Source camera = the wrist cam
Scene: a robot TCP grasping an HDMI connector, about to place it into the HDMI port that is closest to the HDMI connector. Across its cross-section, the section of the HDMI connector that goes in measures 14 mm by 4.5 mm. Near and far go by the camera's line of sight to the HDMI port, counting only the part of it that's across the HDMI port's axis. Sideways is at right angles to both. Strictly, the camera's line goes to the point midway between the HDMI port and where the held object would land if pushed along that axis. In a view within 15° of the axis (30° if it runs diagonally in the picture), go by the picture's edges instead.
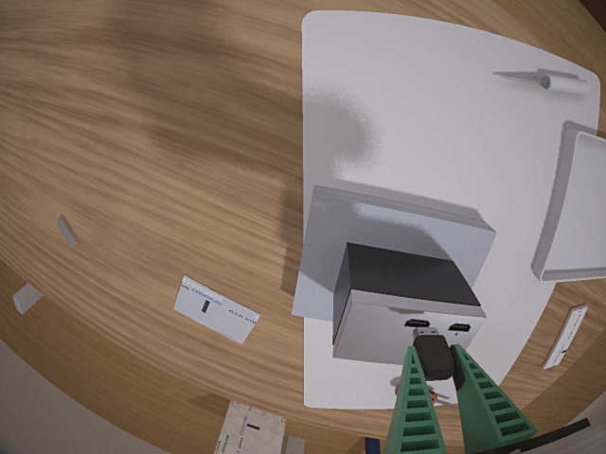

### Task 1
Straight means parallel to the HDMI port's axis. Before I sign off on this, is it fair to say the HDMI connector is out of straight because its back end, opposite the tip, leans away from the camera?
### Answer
No

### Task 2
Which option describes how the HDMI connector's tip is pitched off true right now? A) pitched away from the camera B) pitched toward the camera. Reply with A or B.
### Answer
A

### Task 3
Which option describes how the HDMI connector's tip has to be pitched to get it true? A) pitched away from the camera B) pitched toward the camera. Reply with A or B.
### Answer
B

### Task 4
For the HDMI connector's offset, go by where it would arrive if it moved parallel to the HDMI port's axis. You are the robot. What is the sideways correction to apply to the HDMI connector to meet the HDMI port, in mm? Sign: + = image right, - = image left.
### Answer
-2.5 mm

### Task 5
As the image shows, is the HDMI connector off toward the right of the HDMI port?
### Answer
Yes

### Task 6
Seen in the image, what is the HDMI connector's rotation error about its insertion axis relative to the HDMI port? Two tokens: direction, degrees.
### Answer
anticlockwise 9

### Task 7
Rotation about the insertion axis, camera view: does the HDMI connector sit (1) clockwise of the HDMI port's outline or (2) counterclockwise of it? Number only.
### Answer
2

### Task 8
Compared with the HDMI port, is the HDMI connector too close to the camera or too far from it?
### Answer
Too close
